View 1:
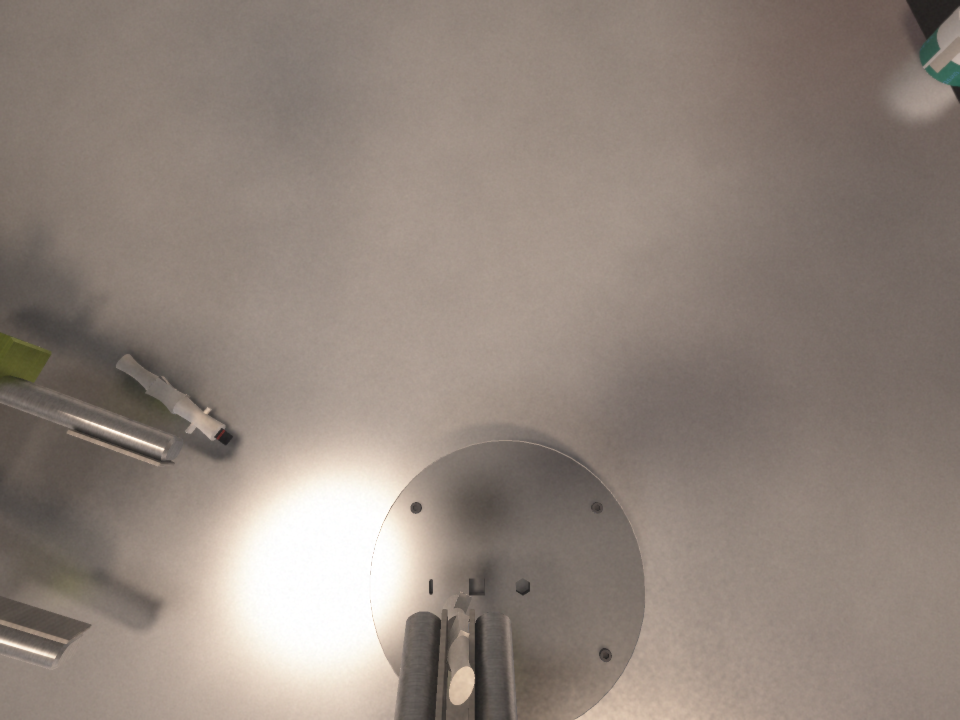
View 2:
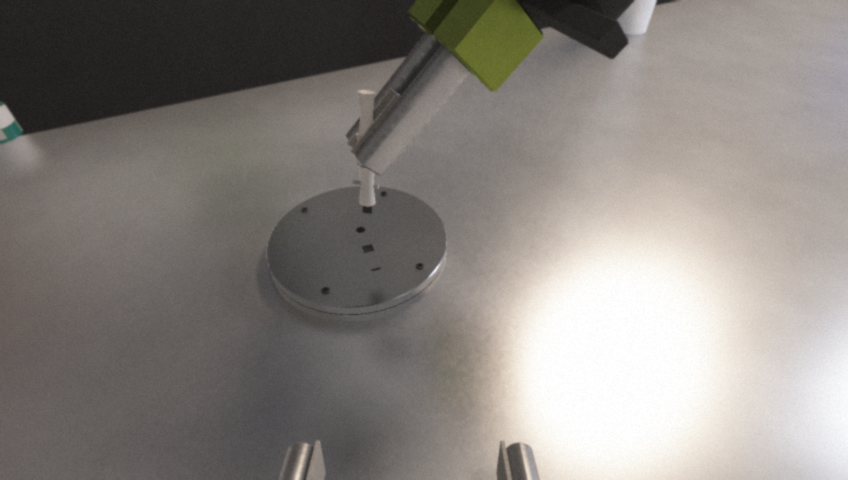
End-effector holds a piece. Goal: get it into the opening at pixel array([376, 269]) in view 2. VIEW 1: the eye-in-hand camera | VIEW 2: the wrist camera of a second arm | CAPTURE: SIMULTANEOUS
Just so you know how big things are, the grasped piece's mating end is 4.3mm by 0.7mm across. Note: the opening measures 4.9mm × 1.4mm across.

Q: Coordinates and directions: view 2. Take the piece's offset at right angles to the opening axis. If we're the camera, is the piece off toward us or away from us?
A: away from us
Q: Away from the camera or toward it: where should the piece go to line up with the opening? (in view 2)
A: Toward it
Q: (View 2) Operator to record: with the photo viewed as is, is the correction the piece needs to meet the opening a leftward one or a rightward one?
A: Rightward
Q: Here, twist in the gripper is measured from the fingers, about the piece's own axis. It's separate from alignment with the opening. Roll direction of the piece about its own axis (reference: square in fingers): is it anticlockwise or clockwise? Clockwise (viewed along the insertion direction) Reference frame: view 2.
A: Clockwise
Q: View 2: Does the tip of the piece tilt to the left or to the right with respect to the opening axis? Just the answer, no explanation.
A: Left
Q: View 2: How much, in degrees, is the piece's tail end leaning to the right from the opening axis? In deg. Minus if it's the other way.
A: 5
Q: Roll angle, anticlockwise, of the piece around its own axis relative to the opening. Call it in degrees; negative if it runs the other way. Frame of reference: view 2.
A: -24
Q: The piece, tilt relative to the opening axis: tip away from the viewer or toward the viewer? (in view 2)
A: Toward
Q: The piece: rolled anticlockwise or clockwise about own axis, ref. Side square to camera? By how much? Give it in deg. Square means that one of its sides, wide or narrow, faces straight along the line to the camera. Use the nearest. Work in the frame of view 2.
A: Unclear from this view: somewhere between 24° clockwise and 12° anticlockwise. A closer look or another angle would help.
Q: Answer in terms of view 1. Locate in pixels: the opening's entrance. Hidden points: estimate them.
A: (431, 586)
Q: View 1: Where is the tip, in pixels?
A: (454, 602)
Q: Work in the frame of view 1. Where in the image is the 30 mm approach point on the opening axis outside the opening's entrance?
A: (422, 602)
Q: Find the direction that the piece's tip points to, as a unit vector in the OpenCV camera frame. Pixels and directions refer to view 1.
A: [-0.07, 0.17, 0.98]
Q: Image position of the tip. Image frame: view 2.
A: (367, 212)
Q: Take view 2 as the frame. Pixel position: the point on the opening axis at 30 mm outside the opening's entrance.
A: (371, 222)
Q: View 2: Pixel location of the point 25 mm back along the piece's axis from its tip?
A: (366, 163)
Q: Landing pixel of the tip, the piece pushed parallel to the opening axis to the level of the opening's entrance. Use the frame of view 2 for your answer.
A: (371, 256)
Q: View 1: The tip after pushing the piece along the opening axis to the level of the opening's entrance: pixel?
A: (457, 587)
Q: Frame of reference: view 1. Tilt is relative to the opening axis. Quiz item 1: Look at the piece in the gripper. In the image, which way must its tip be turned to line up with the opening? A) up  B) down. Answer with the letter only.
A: B
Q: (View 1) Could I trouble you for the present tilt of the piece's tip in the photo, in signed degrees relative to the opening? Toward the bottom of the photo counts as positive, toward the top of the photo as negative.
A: -5°
